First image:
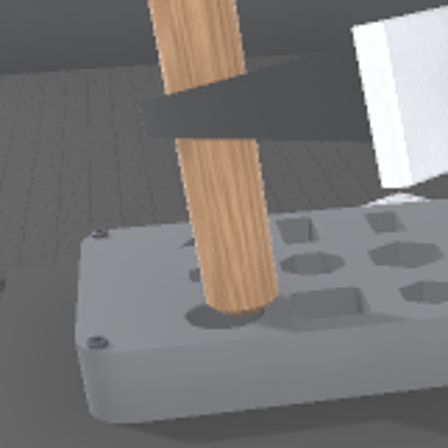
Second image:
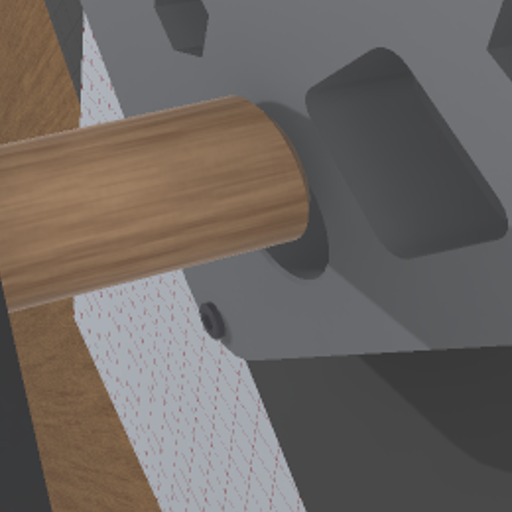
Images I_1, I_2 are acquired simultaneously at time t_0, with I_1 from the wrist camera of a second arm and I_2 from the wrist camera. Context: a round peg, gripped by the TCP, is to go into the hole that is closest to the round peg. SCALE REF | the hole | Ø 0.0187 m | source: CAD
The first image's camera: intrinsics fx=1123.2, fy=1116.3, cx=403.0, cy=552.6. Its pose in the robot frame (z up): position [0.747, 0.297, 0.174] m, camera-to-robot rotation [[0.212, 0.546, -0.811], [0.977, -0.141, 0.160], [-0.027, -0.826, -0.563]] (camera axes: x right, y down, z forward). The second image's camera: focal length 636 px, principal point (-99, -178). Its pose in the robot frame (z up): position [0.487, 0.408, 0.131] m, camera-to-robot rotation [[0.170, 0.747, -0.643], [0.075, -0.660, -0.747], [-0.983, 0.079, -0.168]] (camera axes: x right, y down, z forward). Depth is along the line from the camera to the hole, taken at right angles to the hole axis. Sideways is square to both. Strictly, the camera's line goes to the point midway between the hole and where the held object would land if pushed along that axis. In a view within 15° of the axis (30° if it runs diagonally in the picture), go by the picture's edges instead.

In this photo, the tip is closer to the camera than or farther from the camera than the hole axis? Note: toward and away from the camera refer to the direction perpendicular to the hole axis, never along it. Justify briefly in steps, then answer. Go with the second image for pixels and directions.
The second image: tip at (270, 161), hole at (271, 202)
The first image: tip at (243, 303), hole at (225, 313)
Let g be the gap along the axis, d the offset away from the second image's camera, and s the offset downward in the second image
s ≈ -4.8 mm
In the second image it looks -2.0 mm out along the axis: 0.85 g + 0.53 d + 0.01 s = -2.0
In the first image it looks 4.9 mm across the axis (right is positive): -1.0 d - 0.08 s = 4.9
Solving: g = 0.5 mm, d = -4.5 mm
Answer: Closer

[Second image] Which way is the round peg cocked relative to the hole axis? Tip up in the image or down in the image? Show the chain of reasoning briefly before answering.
Tip at (270, 161)
30 mm back along its center line: (71, 207)
If it were straight, that would be at (72, 199)
The difference has a component of 8.0 px down in the image
At about 8.81 px/mm, that's 8.0 / 8.81 = 0.9 mm
Its tail end leans asin(0.9 / 30) = 2° that way, so its tip points up in the image
Answer: Up

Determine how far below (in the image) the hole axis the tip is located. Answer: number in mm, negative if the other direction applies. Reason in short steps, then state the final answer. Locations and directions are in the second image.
Tip at (270, 161), hole at (271, 202)
Gap along the axis ≈ 0.6 mm
Pushed straight in, it lands at (273, 160)
Its miss has a component of 41.1 px up in the image
Scale that way ≈ 8.57 px/mm
Offset = 41.1 / 8.57 = 4.8 mm
Answer: -4.8

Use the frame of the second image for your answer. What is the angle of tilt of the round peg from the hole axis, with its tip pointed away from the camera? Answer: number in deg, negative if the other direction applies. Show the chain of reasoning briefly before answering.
If it were straight, the round peg would be seen about 57° from end-on
It's seen about 60° from end-on
Its tail end leans 60 - 57 = 3° farther from the camera, so its tip points closer to the camera
Answer: -3

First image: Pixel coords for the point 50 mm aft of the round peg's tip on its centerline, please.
(208, 97)

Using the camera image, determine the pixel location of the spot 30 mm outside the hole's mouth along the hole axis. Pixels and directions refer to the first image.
(210, 193)

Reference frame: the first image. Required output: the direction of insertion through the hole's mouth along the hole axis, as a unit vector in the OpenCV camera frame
[0.03, 0.83, 0.56]

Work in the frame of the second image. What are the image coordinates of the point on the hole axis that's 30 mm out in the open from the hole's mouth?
(76, 241)

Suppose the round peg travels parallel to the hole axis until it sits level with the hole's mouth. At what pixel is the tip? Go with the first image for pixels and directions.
(244, 305)

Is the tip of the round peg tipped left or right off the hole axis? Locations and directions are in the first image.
Right

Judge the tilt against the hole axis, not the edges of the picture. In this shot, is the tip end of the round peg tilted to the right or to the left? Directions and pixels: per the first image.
It's tilted to the right.
